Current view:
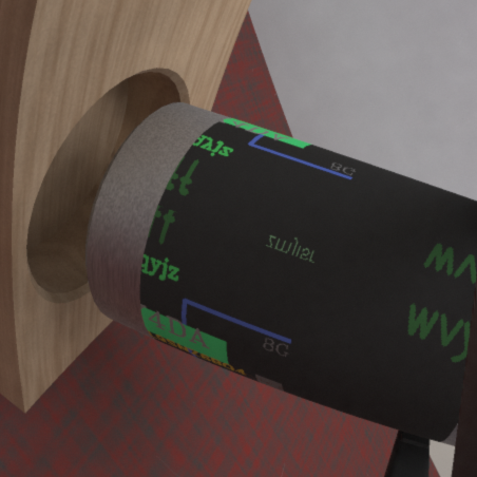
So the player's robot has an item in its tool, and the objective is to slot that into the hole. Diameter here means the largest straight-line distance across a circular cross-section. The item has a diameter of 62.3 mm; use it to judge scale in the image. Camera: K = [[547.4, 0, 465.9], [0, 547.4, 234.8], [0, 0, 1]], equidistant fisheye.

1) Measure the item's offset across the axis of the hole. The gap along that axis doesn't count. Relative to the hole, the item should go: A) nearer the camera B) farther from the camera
A
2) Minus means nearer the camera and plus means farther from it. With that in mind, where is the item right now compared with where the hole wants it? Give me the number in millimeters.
+1.8 mm
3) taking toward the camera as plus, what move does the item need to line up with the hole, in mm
+1.8 mm
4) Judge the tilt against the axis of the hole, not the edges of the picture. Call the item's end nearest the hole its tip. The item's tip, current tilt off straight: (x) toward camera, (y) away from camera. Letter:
y
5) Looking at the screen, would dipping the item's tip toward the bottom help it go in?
No
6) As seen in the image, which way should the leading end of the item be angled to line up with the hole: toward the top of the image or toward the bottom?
top
